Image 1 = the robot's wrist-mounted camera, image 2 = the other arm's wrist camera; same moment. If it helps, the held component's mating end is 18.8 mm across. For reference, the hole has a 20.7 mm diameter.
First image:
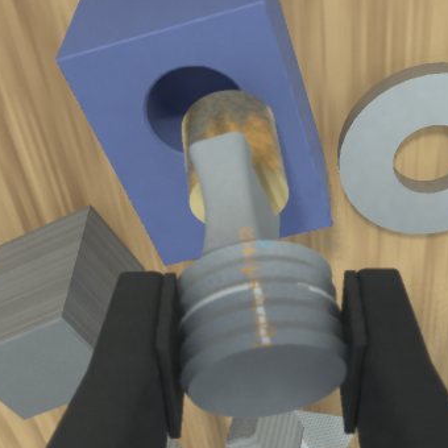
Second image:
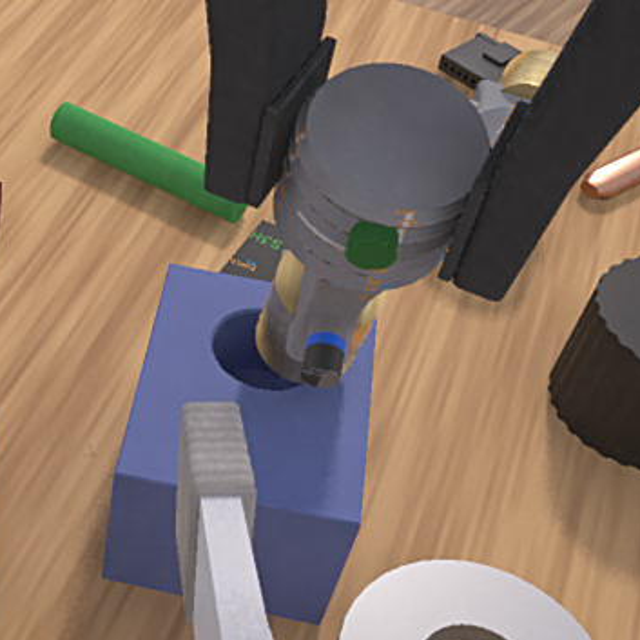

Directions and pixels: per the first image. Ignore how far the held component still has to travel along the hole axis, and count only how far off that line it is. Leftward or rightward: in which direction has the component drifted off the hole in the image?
Rightward
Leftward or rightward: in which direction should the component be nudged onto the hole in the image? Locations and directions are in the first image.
Leftward
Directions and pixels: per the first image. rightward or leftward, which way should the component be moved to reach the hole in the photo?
leftward
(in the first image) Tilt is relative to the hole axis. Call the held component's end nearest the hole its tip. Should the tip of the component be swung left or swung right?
It should be swung right.
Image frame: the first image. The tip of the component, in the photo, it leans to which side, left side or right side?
left
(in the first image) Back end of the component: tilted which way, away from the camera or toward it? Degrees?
Away from the camera, 13°
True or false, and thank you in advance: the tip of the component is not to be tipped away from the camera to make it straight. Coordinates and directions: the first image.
False
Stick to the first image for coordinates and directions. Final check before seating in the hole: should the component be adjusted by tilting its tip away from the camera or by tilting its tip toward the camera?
It should be adjusted by tilting its tip 13° away from the camera.
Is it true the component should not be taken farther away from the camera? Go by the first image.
No
